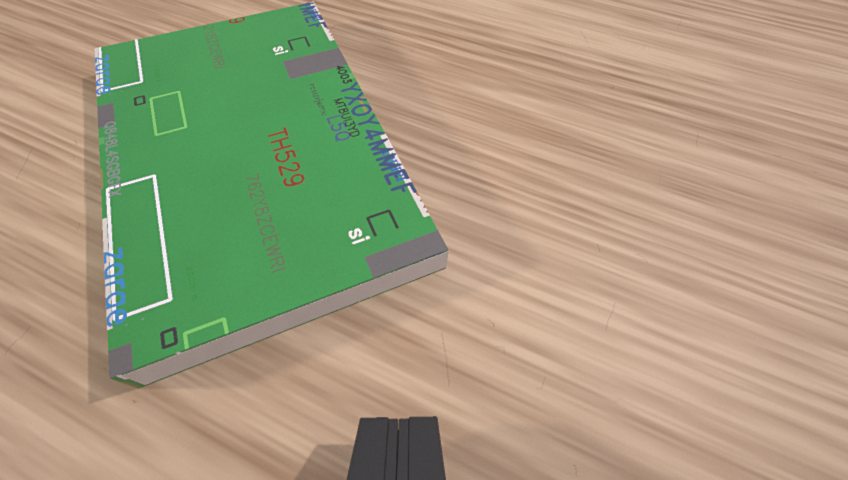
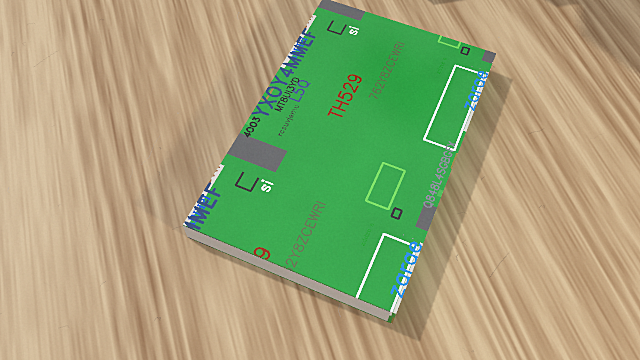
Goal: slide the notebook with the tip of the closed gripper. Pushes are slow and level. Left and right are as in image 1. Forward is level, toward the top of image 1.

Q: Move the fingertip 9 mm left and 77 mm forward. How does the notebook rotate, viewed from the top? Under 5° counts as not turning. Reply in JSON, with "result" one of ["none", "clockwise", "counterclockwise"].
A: {"result": "counterclockwise"}

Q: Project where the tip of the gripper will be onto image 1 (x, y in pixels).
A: (378, 176)

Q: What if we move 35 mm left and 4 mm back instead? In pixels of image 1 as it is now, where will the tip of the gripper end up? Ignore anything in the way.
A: (240, 461)

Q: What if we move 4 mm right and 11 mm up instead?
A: (419, 433)
